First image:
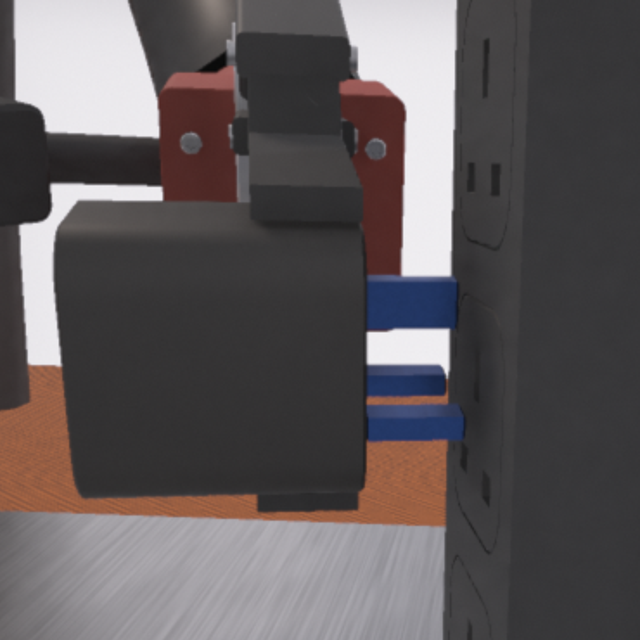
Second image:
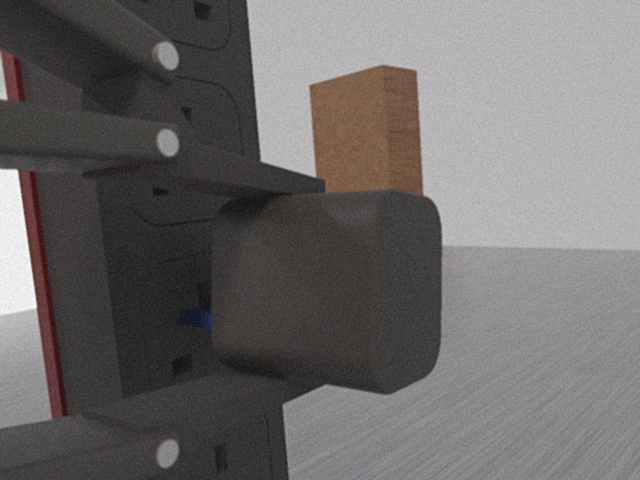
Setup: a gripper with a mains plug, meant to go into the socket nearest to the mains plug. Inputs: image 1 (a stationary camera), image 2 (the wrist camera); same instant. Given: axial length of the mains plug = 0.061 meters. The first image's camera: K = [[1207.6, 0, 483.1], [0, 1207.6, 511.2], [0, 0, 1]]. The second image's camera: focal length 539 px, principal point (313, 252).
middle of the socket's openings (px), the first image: (475, 418)
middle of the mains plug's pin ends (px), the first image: (455, 346)
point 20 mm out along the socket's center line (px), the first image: (360, 419)
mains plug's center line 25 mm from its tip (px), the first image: (305, 346)
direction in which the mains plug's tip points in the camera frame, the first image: [0.99, -0.03, 0.17]
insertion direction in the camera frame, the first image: [0.98, -0.02, 0.18]
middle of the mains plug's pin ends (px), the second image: (215, 279)
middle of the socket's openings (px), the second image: (207, 322)
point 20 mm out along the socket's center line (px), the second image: (260, 327)
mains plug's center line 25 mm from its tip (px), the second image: (285, 282)
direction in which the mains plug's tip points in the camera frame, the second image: [-0.83, -0.01, 0.56]
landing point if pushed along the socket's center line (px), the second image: (205, 278)
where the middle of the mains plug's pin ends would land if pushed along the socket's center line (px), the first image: (479, 346)
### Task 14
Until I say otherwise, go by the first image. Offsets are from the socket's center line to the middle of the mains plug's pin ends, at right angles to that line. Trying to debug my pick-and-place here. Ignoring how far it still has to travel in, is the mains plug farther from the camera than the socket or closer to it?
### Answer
Closer
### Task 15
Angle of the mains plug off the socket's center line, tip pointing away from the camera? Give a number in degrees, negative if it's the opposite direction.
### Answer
-1
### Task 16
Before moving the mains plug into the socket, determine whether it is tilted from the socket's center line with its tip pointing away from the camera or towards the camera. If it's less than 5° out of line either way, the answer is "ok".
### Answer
ok
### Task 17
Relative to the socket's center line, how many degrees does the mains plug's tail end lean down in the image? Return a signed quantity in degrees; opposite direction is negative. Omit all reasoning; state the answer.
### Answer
0
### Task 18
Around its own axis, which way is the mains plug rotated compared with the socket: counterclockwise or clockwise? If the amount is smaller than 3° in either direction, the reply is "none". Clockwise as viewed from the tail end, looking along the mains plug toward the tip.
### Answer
clockwise
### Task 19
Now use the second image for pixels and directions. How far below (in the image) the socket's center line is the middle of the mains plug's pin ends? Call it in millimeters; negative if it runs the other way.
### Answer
-13
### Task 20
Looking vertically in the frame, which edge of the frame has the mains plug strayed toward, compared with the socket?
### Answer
The top edge
